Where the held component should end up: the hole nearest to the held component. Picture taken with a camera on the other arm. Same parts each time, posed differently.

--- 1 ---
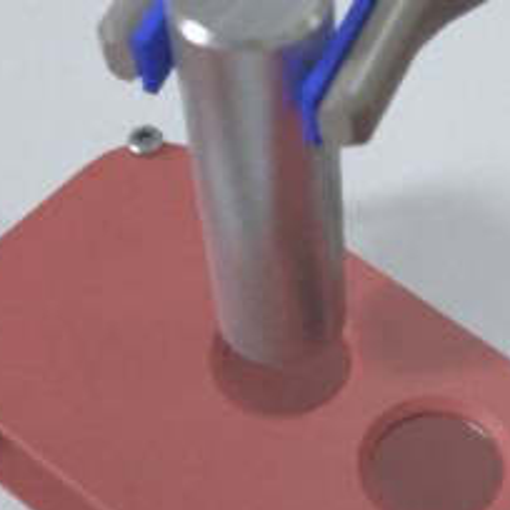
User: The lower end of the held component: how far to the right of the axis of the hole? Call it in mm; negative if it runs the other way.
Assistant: 0.0
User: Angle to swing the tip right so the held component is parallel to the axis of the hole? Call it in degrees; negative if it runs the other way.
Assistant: 0

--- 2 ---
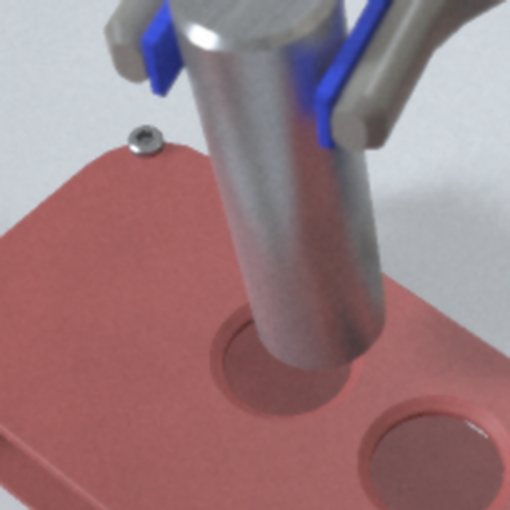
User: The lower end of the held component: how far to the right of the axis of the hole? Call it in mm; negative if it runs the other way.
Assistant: 6.1
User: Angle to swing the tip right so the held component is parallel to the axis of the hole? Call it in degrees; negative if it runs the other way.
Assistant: -5

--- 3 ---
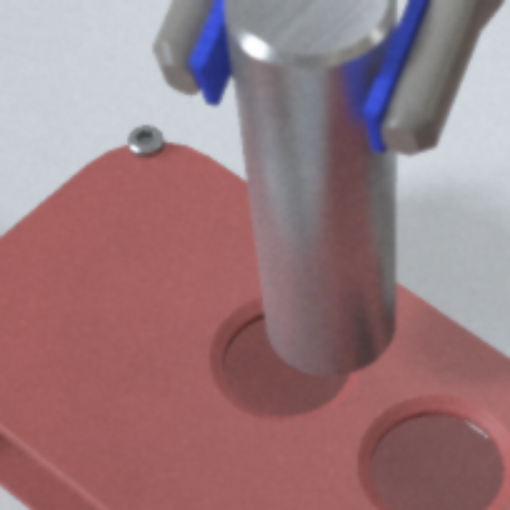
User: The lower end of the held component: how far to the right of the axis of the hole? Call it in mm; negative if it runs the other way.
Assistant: 7.5
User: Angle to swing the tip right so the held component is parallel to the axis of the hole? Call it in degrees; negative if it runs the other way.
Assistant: 0

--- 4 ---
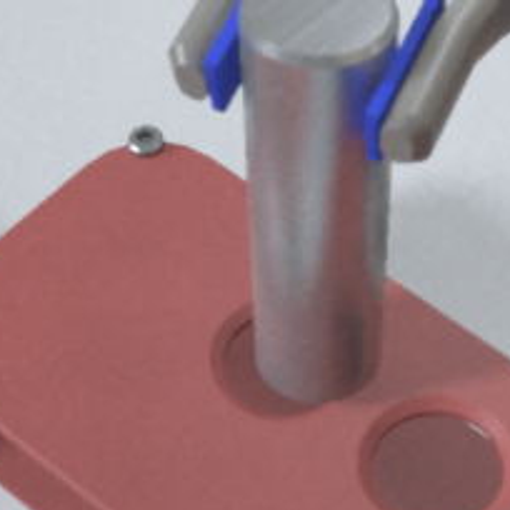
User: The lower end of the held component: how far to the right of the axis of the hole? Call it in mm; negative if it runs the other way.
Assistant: 5.1
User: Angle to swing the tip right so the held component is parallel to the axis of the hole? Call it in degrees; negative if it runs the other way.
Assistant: 3

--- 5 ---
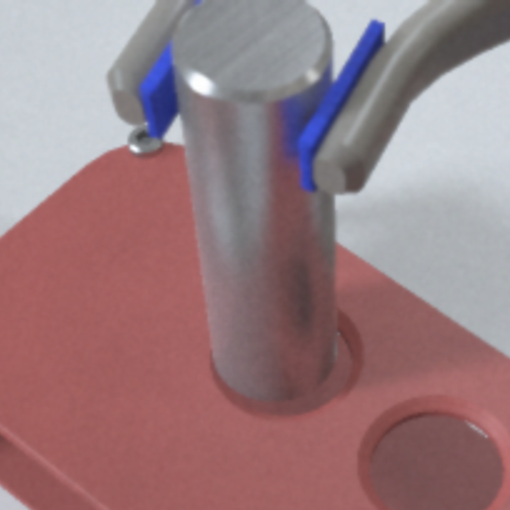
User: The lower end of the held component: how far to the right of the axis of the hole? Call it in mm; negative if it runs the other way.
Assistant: -1.8
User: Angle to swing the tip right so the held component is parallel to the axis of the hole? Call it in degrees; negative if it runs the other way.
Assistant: 1
